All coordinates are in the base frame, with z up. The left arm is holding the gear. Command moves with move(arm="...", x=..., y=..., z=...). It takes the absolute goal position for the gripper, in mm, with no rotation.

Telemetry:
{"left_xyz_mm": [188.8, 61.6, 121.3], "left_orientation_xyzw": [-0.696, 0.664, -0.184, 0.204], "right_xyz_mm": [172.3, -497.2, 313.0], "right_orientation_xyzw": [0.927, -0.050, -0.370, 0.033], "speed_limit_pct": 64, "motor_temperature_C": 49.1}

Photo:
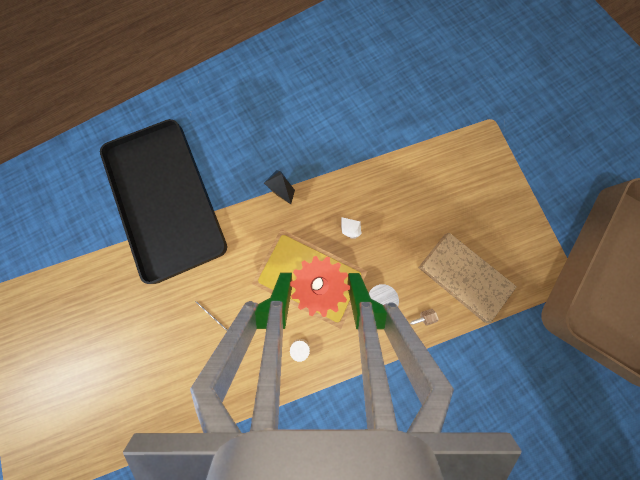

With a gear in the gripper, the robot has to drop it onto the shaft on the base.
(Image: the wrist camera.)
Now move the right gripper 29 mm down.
move(arm="right", x=172.3, y=-497.2, z=284.0)
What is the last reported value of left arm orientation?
[-0.696, 0.664, -0.184, 0.204]
